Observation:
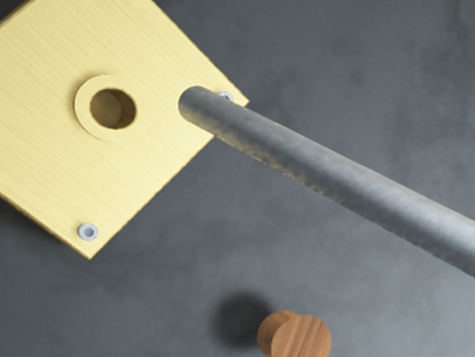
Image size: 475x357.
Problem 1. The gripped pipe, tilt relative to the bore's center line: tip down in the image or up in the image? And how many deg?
up, 16°
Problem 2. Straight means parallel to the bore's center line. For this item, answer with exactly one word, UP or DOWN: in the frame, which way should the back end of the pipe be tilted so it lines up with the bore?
UP
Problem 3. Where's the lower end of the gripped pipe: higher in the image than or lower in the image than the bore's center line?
higher
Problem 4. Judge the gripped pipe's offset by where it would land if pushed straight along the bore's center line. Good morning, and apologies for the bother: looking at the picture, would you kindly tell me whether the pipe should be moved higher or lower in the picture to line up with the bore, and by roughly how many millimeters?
Lower, by 1.1 mm
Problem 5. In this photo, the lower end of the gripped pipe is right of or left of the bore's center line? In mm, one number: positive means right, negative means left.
4.4
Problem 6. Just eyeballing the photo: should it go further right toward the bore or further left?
It should go further left.
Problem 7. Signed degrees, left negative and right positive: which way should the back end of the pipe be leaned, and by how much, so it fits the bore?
-11°
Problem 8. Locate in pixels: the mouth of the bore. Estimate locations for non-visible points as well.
(113, 109)
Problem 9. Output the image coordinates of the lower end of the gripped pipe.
(196, 104)
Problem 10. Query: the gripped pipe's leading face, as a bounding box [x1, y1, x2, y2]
[177, 85, 214, 123]
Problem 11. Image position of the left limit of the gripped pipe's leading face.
(177, 105)
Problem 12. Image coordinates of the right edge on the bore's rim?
(136, 109)
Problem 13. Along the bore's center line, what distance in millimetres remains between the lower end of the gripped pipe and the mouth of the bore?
Hard to tell when looking along the axis: roughly 46 to 71 mm. A look from the side would settle it.
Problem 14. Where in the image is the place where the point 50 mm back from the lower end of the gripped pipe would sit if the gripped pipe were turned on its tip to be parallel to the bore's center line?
(293, 104)
